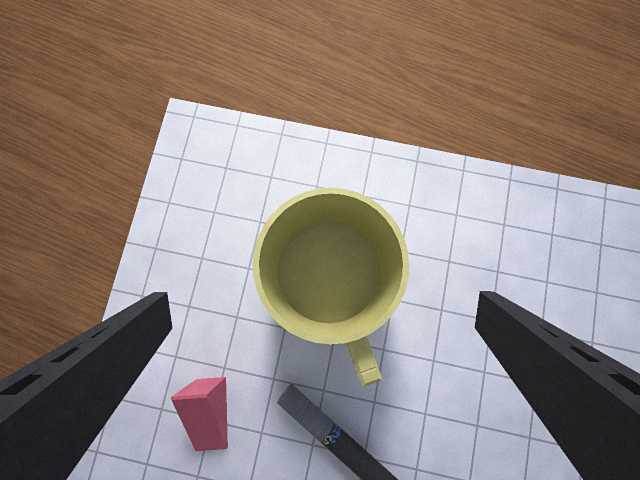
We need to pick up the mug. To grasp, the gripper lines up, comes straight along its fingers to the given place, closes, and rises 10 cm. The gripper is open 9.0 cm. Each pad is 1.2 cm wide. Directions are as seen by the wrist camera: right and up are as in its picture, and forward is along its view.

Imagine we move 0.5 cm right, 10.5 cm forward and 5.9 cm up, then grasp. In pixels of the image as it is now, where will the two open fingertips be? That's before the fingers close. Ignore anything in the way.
[256, 177] and [403, 176]

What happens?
It slips out as the fingers close.
